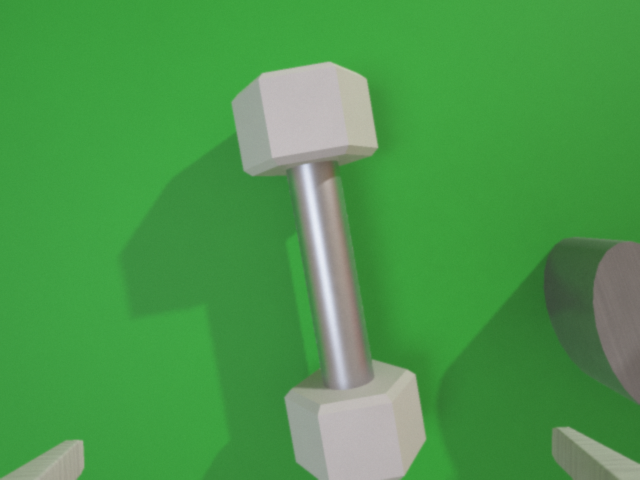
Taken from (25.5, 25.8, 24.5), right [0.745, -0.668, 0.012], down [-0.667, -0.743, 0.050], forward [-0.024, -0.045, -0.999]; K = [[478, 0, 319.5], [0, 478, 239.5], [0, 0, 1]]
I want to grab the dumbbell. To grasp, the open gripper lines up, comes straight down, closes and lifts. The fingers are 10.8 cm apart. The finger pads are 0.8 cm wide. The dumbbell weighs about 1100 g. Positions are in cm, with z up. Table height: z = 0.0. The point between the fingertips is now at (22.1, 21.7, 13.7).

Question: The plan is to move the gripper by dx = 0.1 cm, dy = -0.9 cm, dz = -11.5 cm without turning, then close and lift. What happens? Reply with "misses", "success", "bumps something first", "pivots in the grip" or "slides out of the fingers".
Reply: pivots in the grip

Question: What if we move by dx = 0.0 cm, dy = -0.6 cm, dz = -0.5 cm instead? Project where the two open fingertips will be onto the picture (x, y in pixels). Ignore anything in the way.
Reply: (109, 462) and (558, 450)

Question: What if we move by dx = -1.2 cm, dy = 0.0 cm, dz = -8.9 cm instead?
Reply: (165, 366) and (423, 360)

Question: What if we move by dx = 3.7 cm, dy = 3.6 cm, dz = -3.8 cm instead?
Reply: (151, 227) and (506, 220)

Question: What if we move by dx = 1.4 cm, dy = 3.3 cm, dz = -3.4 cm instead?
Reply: (97, 286) and (461, 278)
